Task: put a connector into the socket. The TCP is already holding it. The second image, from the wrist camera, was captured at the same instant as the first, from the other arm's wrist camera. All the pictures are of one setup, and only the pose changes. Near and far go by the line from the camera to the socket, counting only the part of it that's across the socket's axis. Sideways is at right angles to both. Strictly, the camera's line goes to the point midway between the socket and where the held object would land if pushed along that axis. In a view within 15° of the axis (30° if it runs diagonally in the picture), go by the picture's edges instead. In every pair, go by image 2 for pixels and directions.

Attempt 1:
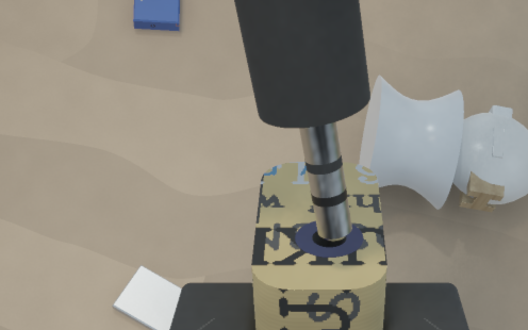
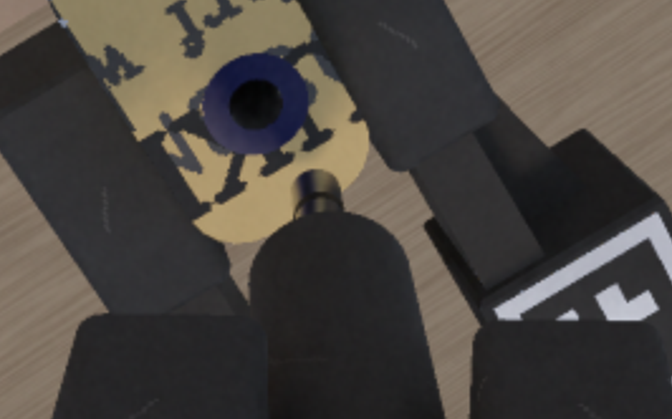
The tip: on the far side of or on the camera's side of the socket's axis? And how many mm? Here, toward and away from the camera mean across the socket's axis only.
5.8 mm to the far side

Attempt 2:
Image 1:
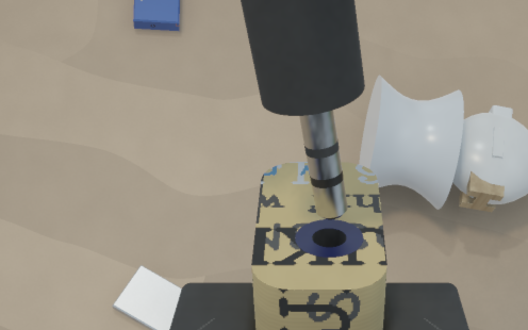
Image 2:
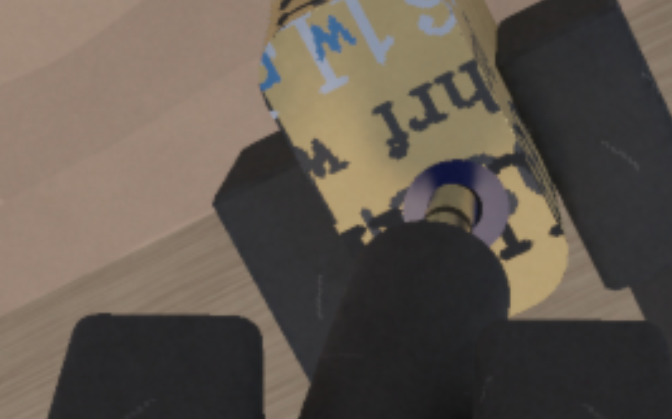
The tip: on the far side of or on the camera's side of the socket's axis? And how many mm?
1.3 mm to the camera's side
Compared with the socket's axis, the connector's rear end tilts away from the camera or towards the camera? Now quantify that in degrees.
2 degrees away

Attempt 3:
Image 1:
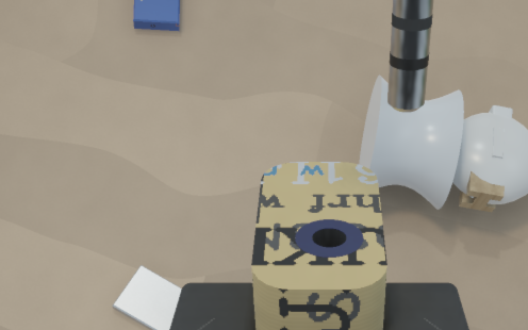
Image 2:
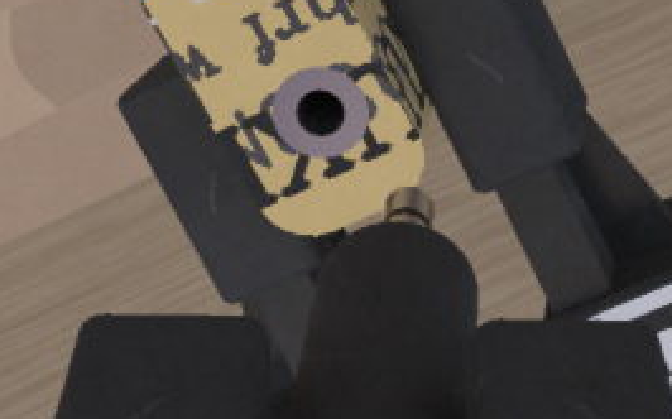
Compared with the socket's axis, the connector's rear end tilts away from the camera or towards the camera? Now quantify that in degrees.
0 degrees
